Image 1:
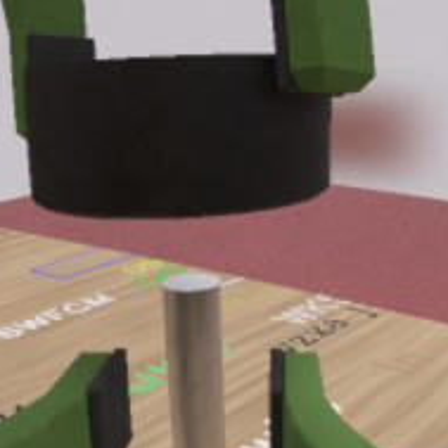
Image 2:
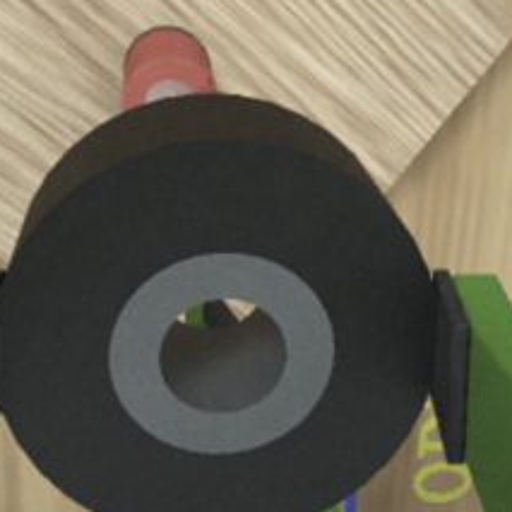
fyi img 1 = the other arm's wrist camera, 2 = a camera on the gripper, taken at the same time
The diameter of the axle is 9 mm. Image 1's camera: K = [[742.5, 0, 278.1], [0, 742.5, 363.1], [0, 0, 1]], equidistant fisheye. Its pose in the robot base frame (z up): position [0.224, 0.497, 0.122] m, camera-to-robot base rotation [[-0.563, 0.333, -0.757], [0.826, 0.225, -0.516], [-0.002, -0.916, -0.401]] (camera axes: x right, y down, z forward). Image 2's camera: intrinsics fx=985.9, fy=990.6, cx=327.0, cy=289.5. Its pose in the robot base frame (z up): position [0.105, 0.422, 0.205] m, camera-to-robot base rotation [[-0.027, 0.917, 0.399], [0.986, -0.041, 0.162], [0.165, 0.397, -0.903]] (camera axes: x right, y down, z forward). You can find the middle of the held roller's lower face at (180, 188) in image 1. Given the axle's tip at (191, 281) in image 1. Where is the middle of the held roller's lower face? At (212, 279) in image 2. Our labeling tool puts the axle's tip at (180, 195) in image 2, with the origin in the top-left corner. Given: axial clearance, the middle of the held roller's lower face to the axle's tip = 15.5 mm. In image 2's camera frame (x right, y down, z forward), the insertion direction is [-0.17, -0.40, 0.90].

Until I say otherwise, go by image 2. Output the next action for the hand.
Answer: Shift the held roller 2 mm left and 5 mm towards the camera. Then slide it straight on.
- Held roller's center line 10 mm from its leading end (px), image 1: (178, 117)
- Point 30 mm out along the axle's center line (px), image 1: (184, 84)
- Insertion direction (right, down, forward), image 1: [0.00, 0.92, 0.40]
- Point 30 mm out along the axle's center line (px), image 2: (189, 294)
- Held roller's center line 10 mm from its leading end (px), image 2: (217, 318)
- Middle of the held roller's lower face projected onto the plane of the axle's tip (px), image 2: (204, 231)
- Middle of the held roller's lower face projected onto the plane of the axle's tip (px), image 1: (185, 293)
